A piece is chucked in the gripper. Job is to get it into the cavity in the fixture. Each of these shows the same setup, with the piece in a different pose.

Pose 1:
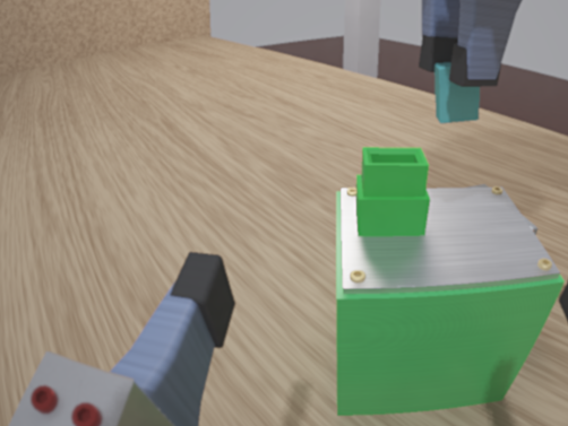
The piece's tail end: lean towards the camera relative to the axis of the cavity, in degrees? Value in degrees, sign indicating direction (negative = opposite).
+2
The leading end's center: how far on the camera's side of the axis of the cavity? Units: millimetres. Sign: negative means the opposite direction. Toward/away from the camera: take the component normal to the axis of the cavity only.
-5
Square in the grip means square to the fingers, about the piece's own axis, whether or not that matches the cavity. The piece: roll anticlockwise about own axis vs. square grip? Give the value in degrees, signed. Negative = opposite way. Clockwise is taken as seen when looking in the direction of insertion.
-22
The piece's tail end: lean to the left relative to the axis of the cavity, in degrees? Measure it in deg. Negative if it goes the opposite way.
+7
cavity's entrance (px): (394, 155)
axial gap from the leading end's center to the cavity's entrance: 17 mm

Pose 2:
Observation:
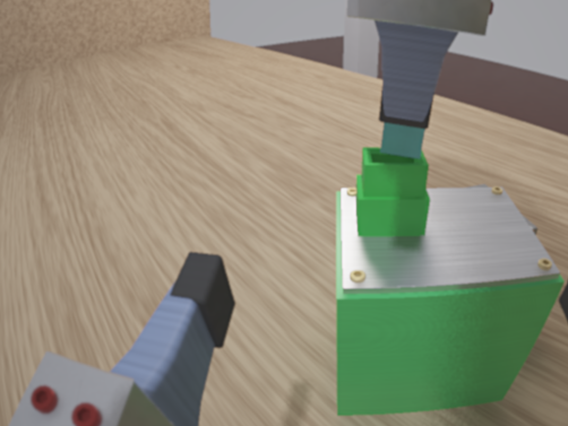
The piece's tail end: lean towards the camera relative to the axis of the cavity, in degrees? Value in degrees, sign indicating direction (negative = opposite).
+6
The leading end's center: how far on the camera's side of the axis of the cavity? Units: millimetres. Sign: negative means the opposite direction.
0
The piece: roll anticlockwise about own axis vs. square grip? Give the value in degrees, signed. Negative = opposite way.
0
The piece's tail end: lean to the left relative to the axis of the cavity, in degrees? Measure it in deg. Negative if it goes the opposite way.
-3
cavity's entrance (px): (394, 155)
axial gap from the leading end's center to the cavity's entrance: 2 mm

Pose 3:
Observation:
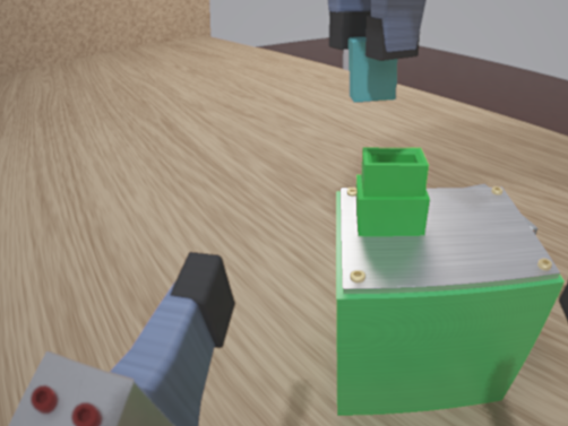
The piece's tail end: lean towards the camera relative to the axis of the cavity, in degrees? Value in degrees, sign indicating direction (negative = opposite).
0
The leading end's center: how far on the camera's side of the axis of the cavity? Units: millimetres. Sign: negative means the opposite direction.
+6
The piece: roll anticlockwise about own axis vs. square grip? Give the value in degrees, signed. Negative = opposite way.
-26
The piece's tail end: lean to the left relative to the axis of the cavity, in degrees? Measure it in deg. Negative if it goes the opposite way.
+2
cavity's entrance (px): (394, 155)
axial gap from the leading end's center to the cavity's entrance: 26 mm

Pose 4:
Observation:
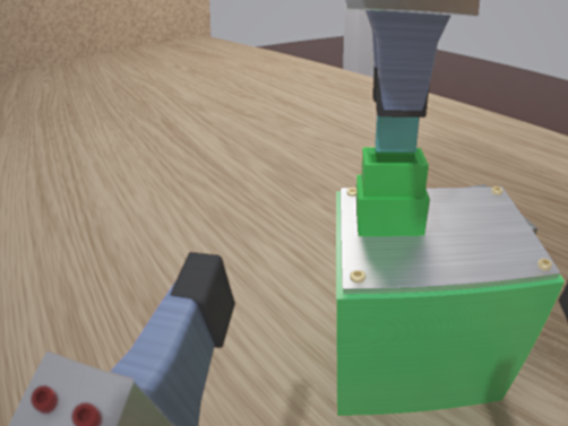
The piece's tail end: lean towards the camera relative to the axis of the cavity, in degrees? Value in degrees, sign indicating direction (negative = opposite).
0
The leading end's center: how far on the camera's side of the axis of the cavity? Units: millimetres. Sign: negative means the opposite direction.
0
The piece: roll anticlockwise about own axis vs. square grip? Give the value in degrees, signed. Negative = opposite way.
0
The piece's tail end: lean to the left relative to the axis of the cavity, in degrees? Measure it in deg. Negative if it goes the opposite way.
0
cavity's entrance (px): (394, 155)
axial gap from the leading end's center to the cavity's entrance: 3 mm

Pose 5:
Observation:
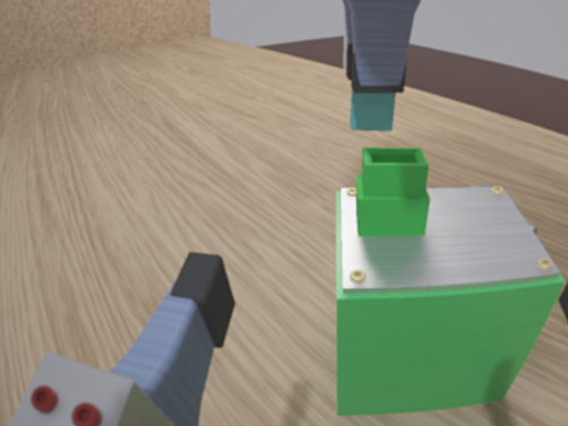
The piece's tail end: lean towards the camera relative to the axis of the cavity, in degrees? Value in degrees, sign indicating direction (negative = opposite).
0
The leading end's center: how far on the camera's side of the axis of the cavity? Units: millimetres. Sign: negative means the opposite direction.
+2
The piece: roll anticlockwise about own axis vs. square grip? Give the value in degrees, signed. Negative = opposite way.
-4
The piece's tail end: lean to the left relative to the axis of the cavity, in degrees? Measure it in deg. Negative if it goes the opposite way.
-1
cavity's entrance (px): (394, 155)
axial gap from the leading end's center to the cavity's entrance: 13 mm

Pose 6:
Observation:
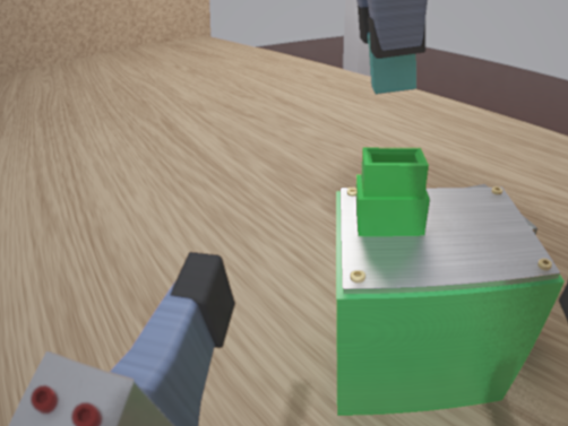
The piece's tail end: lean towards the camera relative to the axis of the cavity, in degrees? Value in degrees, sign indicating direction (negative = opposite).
+10
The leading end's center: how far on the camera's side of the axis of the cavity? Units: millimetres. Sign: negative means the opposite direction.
-1
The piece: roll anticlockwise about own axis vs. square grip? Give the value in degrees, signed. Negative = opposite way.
-4
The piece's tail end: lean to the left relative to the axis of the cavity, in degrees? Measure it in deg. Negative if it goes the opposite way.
+5
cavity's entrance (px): (394, 155)
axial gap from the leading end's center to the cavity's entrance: 28 mm

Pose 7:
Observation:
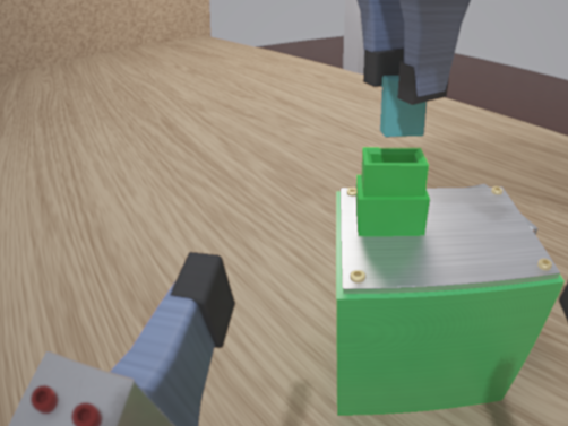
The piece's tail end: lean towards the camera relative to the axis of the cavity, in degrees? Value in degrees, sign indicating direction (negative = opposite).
-4
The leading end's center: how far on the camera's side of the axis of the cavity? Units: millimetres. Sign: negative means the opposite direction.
+2
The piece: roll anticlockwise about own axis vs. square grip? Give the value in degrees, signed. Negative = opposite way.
-25
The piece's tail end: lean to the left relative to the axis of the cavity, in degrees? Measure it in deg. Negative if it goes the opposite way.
+1
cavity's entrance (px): (394, 155)
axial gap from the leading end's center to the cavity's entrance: 11 mm

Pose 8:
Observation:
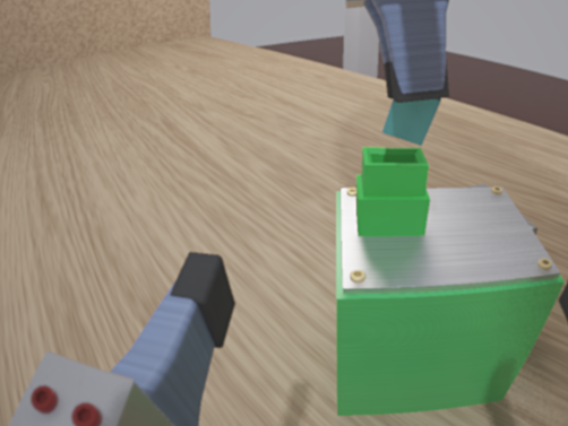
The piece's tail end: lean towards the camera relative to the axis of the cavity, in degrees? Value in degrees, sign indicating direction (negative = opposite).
+17
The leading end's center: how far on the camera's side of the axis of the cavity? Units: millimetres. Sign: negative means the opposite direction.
+4
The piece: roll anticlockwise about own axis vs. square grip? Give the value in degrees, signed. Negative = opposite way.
-9
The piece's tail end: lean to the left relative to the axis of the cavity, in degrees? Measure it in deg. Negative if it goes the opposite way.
-13
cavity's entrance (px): (394, 155)
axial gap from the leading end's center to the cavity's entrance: 11 mm
